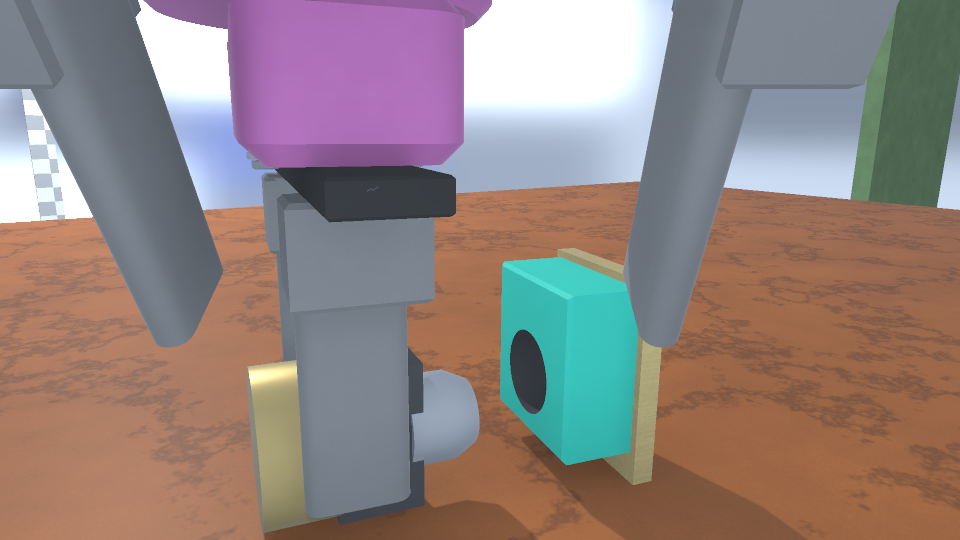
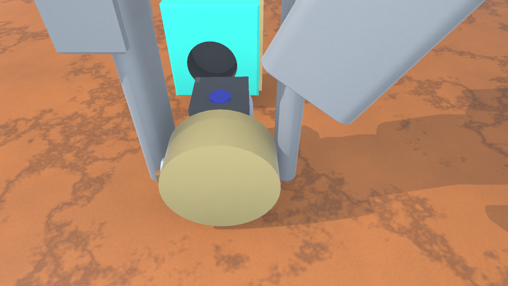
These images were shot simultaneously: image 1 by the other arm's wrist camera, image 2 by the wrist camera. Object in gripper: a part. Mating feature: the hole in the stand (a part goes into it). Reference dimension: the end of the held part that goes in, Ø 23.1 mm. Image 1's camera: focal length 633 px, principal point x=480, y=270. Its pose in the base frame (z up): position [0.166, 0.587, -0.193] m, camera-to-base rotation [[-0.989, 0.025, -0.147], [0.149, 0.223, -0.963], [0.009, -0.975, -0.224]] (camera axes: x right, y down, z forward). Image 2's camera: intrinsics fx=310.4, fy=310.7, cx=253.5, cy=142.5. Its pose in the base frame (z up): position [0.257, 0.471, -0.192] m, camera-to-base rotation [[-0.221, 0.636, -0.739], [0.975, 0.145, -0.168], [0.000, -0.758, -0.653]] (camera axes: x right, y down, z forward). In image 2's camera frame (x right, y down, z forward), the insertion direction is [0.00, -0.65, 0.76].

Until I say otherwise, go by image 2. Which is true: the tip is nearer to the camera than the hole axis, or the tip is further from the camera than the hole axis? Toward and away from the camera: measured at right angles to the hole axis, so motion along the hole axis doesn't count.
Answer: Further

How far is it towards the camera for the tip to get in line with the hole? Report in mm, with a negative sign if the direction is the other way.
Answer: 3.0

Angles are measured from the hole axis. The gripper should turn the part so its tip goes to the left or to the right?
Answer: So the tip goes to the right.

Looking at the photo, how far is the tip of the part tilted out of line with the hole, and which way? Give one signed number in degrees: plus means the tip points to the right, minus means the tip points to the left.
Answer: -2°

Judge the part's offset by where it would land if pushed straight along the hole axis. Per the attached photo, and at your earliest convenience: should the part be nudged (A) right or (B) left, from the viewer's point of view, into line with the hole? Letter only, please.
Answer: B

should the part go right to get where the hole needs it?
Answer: no
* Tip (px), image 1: x=466, y=410
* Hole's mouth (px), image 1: x=527, y=371
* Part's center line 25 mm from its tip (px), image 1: x=373, y=426
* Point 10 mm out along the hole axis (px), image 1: x=494, y=376
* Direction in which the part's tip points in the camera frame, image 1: [0.92, -0.08, 0.38]
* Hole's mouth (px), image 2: x=212, y=65
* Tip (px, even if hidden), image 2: x=226, y=98
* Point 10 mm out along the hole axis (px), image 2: x=210, y=75
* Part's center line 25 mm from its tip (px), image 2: x=224, y=133
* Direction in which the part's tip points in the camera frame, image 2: [-0.03, -0.65, 0.76]
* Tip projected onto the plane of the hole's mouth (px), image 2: x=229, y=74
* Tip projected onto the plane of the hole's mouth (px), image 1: x=539, y=398

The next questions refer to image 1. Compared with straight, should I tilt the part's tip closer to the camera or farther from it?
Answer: Closer to the camera.

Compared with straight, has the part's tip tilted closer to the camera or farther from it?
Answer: Farther from the camera.
